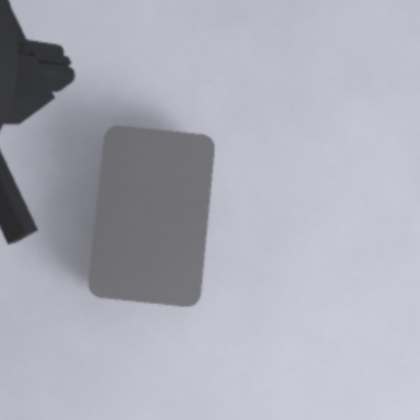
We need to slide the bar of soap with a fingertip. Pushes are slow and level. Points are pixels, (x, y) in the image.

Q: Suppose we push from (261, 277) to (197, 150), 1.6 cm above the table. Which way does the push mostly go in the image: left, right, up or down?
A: up

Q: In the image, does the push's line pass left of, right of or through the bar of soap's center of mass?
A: Right of it

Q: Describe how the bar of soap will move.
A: It slides, and turns counterclockwise by about 20° (seen from above).
